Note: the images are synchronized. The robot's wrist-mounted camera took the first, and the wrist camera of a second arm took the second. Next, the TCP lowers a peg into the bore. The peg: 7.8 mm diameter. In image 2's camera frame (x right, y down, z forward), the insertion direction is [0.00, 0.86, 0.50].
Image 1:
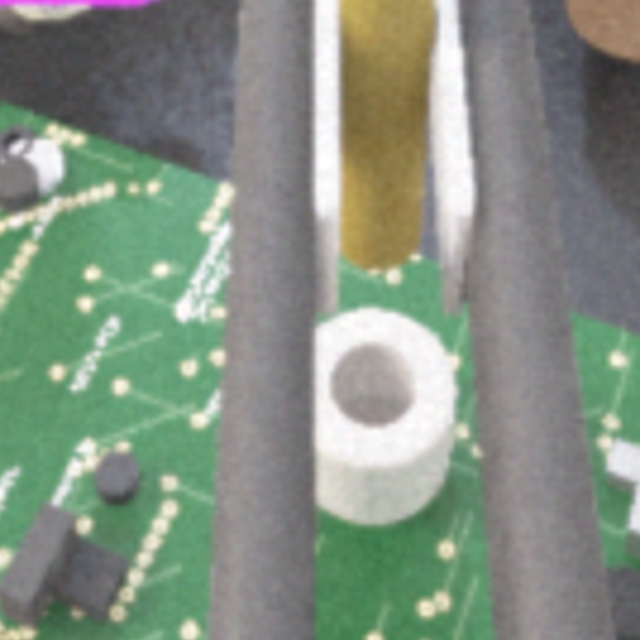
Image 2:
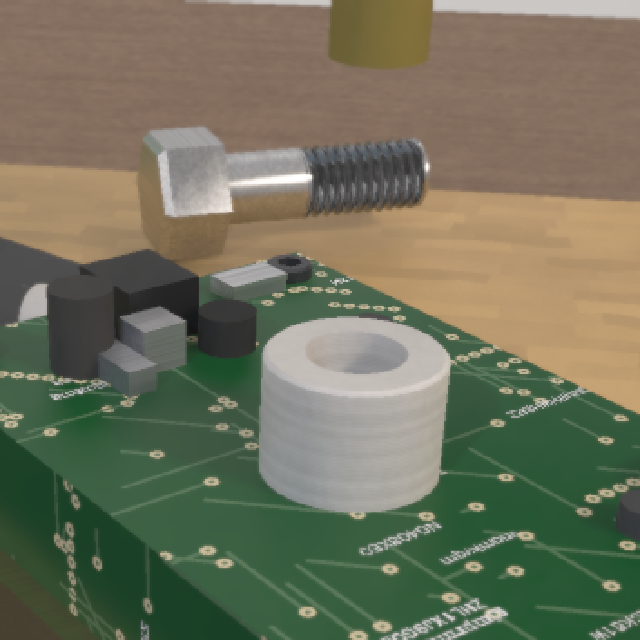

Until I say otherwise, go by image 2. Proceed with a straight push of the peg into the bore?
Yes. It's lined up and straight, so slide it straight in.
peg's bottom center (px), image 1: (377, 232)
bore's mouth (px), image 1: (373, 384)
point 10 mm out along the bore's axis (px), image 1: (375, 327)
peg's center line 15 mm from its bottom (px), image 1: (381, 125)
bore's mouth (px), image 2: (356, 352)
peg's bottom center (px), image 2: (378, 56)
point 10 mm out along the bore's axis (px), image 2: (363, 242)
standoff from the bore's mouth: 25.3 mm
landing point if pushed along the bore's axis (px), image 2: (358, 352)
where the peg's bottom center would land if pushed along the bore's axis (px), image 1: (372, 385)

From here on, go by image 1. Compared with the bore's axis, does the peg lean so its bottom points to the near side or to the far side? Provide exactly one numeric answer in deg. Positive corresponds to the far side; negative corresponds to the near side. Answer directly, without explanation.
0

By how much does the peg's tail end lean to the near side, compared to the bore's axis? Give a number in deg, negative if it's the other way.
0
